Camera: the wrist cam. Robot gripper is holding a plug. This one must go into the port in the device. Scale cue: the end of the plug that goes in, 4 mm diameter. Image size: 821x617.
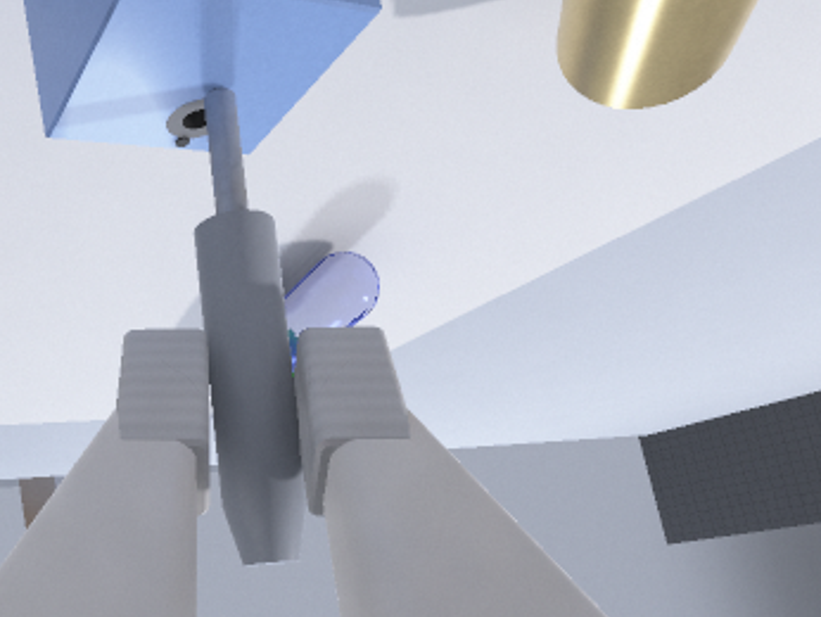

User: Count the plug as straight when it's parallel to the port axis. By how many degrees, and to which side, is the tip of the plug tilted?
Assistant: 4° to the right

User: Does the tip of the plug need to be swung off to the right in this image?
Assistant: No.

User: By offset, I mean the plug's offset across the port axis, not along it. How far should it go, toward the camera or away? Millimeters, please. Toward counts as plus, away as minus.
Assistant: -4.7 mm

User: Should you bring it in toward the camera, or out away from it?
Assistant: Out away from it

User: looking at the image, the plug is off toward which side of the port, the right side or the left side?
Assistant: the right side

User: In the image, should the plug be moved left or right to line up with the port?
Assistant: Left
